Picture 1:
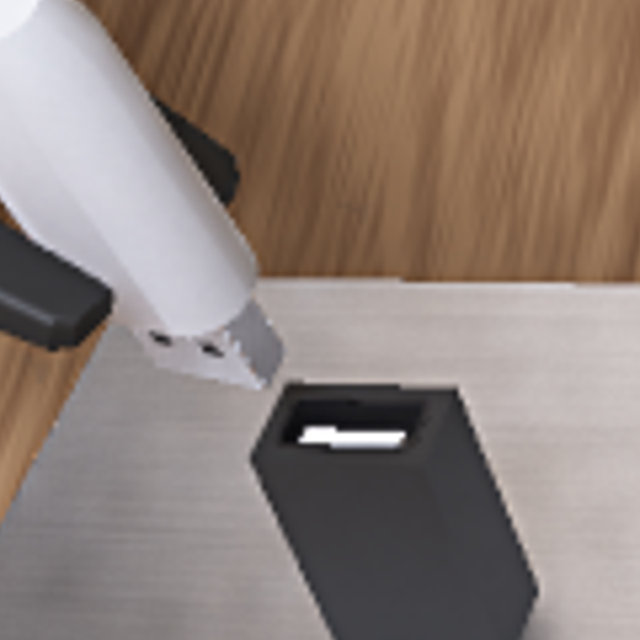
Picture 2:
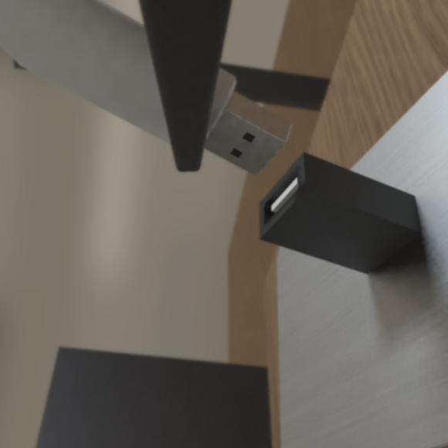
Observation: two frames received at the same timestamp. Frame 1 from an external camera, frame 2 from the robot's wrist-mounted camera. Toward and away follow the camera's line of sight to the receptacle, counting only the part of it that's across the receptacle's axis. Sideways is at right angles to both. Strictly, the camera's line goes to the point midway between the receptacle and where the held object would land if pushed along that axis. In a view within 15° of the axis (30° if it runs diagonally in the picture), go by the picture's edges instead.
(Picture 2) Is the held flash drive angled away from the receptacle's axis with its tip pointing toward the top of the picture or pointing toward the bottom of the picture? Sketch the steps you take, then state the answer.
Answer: Tip at [273, 151]
30 mm back along its center line: [120, 67]
If it were straight, that would be at [112, 88]
The difference has a component of 24.7 px toward the top of the picture
At about 6.28 px/mm, that's 24.7 / 6.28 = 3.9 mm
Its back end leans asin(3.9 / 30) = 7° that way, so its tip points toward the bottom of the picture
=> Down

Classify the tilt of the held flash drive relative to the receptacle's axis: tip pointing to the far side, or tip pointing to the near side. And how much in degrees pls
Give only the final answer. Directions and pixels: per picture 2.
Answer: Near side, 9 degrees

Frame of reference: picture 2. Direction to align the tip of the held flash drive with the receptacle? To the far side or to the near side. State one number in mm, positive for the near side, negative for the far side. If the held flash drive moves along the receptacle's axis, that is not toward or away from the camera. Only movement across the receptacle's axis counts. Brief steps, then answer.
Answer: Picture 2: tip at [273, 151], receptacle at [280, 197]
Picture 1: tip at [222, 358], receptacle at [352, 423]
Let g be the gap along the axis, d the offset away from picture 2's camera, and s the offset downward in picture 2
s ≈ -7.5 mm
In picture 2 it looks 4.0 mm out along the axis: 0.91 g + 0.4 d + 0.01 s = 4.0
In picture 1 it looks 9.8 mm out along the axis: 0.76 g - 0.65 d + 0.07 s = 9.8
Solving: g = 7.6 mm, d = -7.0 mm
=> -7.0

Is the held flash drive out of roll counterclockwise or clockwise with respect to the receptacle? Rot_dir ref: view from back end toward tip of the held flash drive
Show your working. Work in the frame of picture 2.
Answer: Across its tip, its midline runs from [270, 160] to [276, 141]
Matched to the receptacle, that would run from [271, 159] to [275, 143]
So it's rolled about 10° clockwise
=> Clockwise

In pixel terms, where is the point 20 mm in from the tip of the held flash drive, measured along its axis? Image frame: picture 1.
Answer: [131, 229]

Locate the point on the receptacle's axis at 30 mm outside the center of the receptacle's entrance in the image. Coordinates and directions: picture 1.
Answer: [243, 172]

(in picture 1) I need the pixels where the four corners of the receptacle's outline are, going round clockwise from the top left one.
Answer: [298, 399], [427, 403], [408, 447], [278, 442]

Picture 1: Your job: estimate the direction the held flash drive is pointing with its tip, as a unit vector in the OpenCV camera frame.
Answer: [0.29, 0.56, 0.77]

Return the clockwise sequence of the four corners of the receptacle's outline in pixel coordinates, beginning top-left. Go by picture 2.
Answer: [297, 167], [298, 188], [264, 225], [264, 205]

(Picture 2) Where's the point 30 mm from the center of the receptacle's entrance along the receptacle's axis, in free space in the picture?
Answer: [136, 145]

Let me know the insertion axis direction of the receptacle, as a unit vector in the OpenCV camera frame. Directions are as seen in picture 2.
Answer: [0.90, 0.26, 0.34]

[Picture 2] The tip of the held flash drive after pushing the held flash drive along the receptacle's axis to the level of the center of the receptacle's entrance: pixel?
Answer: [309, 165]

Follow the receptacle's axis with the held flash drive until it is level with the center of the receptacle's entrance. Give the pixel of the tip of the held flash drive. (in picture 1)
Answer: [250, 418]
